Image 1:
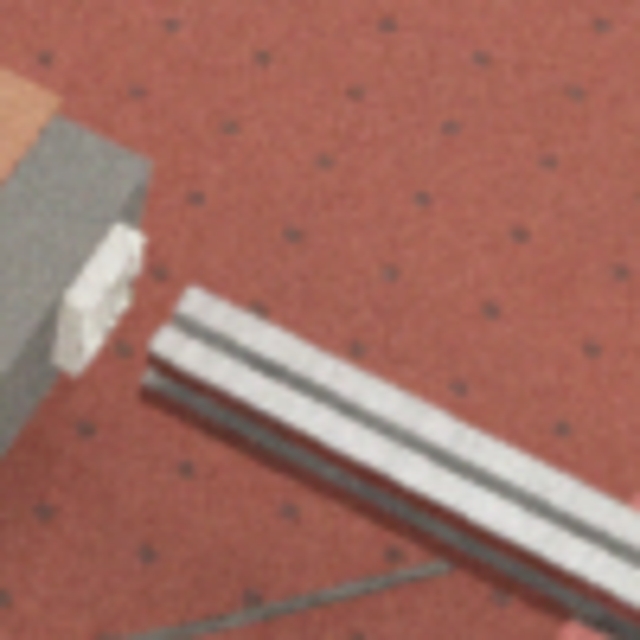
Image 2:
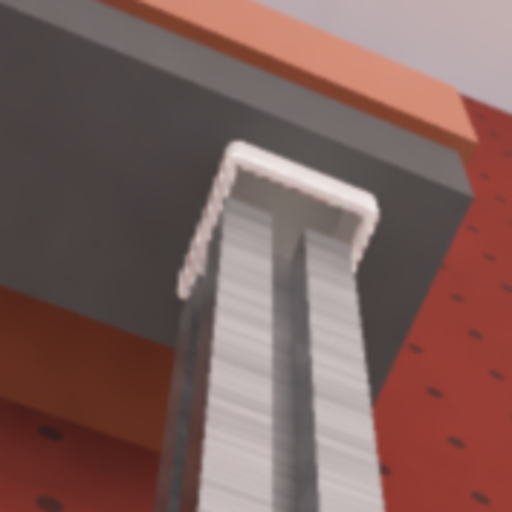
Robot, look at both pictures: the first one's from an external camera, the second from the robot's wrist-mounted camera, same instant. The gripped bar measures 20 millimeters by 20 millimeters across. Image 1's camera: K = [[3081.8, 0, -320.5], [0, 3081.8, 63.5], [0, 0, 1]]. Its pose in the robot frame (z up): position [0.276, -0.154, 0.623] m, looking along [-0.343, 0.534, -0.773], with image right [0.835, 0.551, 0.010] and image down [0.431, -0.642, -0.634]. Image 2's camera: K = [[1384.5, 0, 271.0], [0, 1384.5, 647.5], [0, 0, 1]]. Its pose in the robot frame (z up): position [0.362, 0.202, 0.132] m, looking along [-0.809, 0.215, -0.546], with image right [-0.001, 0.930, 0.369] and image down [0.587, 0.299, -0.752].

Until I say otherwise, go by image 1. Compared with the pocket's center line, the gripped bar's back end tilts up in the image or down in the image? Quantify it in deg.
0°
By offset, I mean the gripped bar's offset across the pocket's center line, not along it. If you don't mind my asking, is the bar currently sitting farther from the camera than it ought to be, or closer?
closer
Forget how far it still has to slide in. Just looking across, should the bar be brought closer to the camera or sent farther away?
farther away
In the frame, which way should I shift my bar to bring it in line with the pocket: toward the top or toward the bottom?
top
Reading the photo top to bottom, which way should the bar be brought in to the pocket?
Toward the top
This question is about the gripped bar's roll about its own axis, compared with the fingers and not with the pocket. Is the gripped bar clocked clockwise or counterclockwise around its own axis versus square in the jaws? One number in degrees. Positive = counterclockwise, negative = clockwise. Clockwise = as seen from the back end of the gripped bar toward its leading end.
-21
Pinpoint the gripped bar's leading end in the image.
[164, 342]
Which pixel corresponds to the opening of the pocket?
[110, 306]
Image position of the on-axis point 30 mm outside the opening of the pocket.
[230, 368]
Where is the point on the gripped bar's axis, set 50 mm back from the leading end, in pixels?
[370, 449]
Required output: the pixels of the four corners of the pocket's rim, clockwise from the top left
[138, 246], [126, 301], [81, 366], [92, 311]
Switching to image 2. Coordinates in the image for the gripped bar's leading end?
[264, 280]
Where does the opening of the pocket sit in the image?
[276, 255]
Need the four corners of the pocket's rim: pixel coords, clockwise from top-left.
[238, 169], [363, 218], [311, 335], [192, 290]
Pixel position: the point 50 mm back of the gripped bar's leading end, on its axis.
[261, 431]
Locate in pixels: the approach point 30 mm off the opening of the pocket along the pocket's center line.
[276, 329]
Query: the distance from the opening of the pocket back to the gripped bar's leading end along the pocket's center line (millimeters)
14.7 mm
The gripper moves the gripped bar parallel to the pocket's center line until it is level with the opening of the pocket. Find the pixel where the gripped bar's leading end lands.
[264, 246]
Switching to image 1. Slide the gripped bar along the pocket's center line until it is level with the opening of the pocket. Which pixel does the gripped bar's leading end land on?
[105, 312]
